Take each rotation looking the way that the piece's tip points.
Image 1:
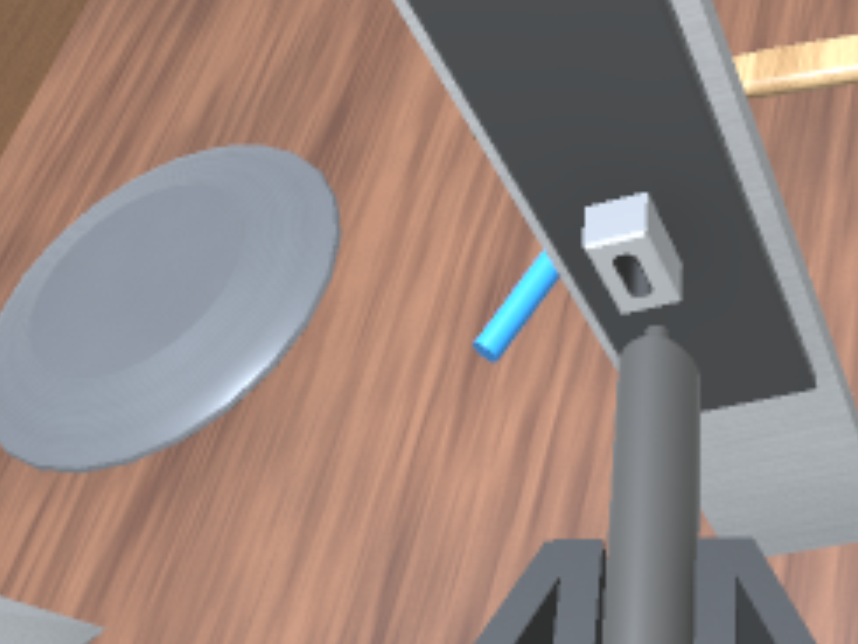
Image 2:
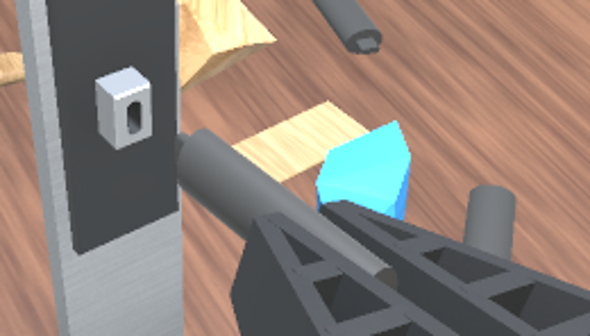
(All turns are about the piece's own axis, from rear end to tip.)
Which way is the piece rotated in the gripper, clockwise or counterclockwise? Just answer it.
Counterclockwise

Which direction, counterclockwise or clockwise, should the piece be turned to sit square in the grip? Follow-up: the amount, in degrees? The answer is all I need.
9° clockwise
